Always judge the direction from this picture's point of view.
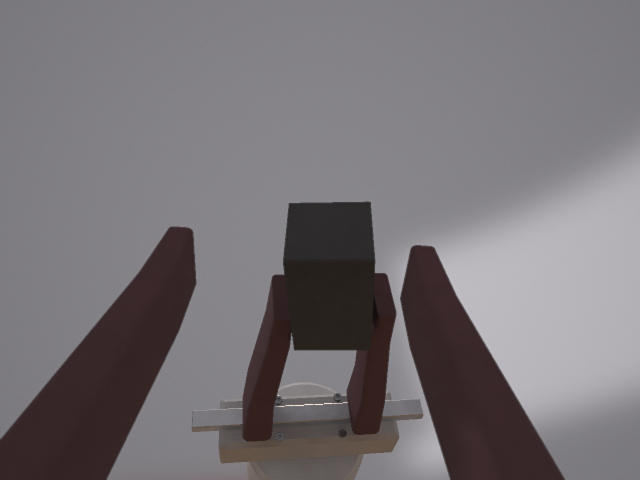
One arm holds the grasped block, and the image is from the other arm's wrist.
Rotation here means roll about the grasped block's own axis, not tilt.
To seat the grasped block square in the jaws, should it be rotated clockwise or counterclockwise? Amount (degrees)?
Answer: Counterclockwise, 7°
